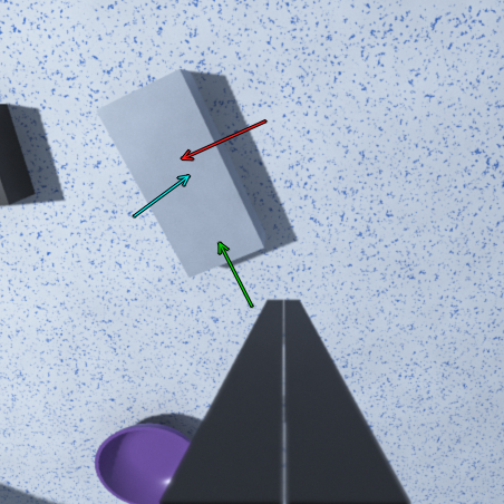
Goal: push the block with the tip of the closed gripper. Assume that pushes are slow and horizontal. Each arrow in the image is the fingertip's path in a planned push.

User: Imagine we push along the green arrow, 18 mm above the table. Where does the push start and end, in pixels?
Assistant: From (251, 306) to (219, 243)

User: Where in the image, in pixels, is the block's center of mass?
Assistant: (189, 178)

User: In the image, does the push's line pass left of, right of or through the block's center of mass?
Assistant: Through it

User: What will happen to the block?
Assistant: It slides along with almost no turn.
